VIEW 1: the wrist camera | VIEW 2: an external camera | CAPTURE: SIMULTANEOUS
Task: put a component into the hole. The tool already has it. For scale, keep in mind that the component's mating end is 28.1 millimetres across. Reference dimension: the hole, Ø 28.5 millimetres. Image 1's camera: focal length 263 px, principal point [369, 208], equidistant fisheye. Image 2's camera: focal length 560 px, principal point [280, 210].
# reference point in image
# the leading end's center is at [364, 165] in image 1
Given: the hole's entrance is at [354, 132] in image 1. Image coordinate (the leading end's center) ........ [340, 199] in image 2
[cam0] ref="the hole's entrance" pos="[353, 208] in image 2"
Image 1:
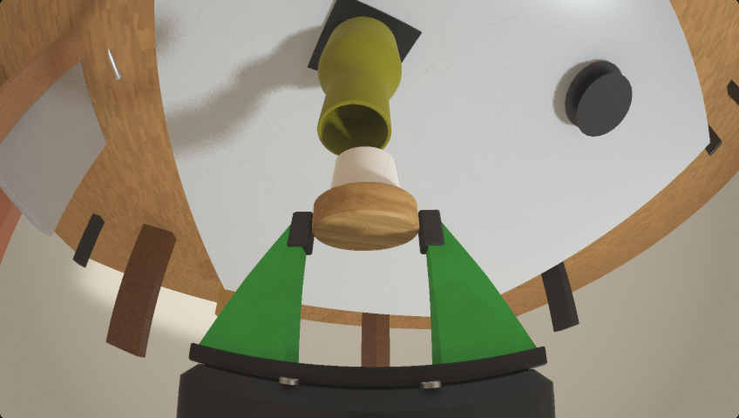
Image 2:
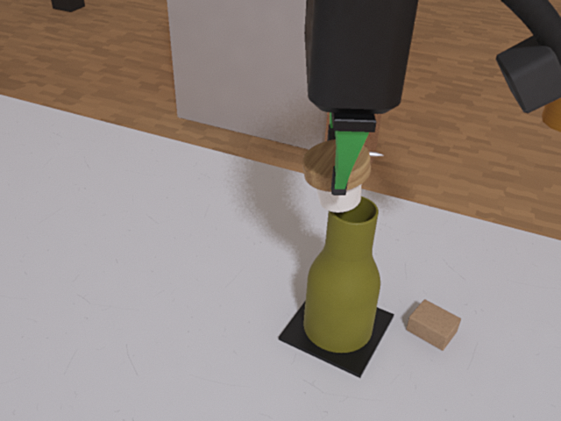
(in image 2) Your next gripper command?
Tilt the component's tail end 10° right and 3° away from the camera, pivoting on its leading end. Move the component 9.1 mm right and 5.5 mm away from the camera. Then guide it straight in.
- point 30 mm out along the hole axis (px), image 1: [349, 186]
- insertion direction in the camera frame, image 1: [0.01, -0.81, 0.59]
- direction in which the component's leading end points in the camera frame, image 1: [-0.02, -0.90, 0.44]
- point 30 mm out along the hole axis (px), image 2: [359, 168]
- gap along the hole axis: 9.9 mm
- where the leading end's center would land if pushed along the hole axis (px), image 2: [338, 212]
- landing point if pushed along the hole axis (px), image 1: [365, 149]
